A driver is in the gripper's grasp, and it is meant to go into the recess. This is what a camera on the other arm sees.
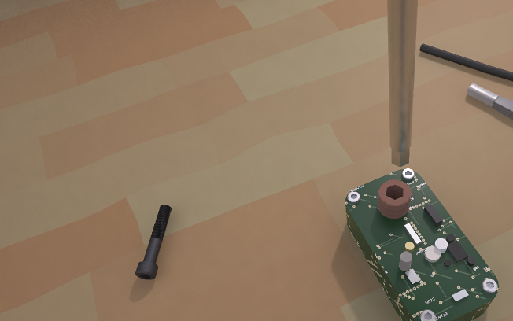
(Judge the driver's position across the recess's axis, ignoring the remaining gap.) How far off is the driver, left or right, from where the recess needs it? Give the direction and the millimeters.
1.0 mm right
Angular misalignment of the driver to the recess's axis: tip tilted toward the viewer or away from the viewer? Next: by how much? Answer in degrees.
2.2 degrees away
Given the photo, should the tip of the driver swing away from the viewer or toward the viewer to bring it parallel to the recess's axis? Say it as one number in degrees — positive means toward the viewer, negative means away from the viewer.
2.2
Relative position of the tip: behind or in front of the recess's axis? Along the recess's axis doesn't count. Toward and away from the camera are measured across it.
Behind
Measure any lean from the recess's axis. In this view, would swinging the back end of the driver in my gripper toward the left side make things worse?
Yes
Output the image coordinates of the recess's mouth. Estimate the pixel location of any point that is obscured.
(394, 192)
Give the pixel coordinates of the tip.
(400, 160)
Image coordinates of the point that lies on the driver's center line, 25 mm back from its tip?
(400, 116)
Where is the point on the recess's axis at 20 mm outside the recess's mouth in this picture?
(397, 163)
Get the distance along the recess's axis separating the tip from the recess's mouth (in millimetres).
20.8
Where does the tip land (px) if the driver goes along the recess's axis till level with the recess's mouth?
(397, 190)
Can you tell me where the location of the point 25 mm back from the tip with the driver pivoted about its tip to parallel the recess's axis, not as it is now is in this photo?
(404, 114)
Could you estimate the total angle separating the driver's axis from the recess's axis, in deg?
3.8
